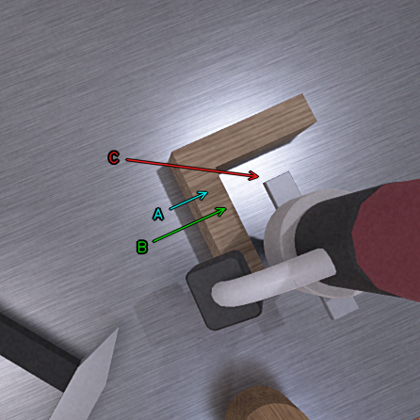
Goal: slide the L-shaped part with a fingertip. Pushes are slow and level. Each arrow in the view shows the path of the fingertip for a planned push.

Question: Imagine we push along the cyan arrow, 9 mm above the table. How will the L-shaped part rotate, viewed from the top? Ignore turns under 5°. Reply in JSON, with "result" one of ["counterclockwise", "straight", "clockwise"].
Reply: {"result": "straight"}
